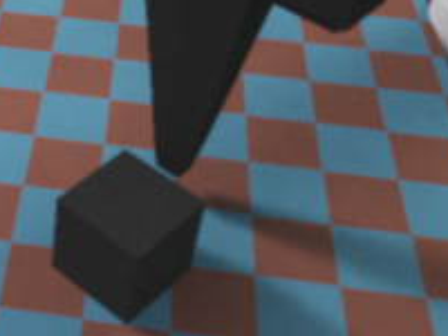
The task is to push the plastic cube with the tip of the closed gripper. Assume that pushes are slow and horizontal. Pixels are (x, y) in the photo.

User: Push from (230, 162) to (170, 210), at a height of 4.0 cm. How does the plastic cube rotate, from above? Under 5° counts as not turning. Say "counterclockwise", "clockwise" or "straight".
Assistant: clockwise
